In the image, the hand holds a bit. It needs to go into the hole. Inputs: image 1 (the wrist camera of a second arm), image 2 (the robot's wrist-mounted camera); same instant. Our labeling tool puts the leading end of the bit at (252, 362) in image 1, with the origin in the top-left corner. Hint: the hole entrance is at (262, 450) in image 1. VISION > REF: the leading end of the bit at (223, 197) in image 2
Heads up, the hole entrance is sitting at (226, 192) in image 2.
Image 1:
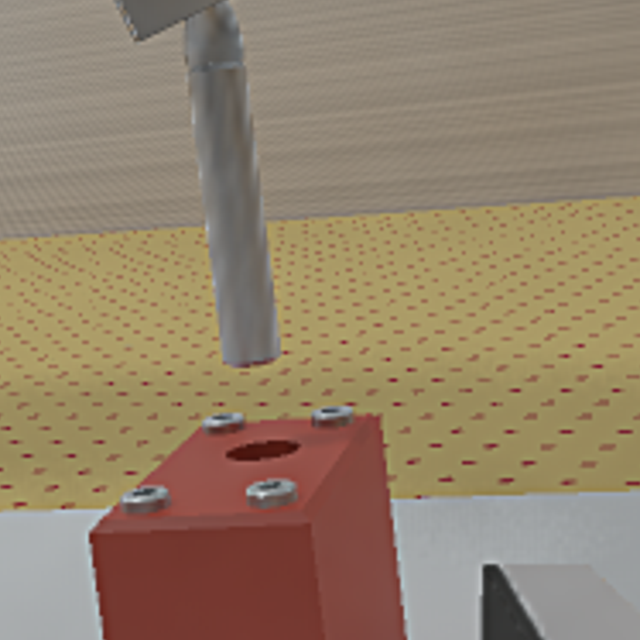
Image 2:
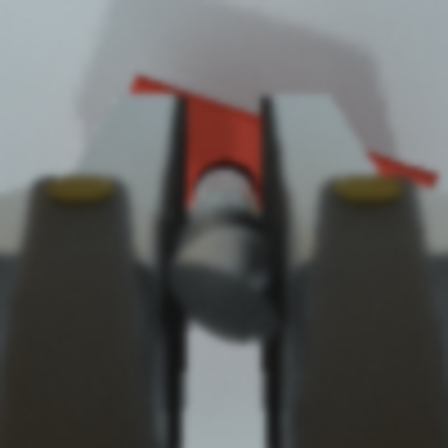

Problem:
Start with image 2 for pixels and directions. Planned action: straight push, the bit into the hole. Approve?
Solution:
Yes. It's lined up and straight, so slide it straight in.
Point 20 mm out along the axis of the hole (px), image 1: (243, 297)
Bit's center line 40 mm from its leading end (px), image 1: (213, 47)
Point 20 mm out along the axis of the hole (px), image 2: (226, 203)
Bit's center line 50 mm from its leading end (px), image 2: (223, 238)
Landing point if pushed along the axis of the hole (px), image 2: (223, 191)
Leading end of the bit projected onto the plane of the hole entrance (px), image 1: (263, 449)
